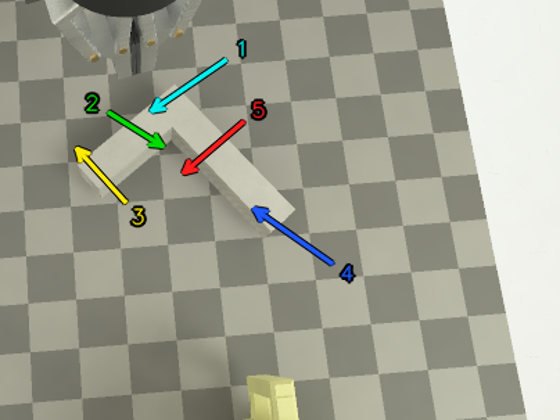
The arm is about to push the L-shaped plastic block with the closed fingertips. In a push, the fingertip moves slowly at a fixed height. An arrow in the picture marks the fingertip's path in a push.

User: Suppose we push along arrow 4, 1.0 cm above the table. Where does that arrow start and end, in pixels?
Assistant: From (331, 263) to (254, 209)

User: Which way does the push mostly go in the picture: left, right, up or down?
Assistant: left

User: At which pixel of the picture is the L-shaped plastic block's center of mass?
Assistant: (186, 158)

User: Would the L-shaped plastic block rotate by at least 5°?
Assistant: No.
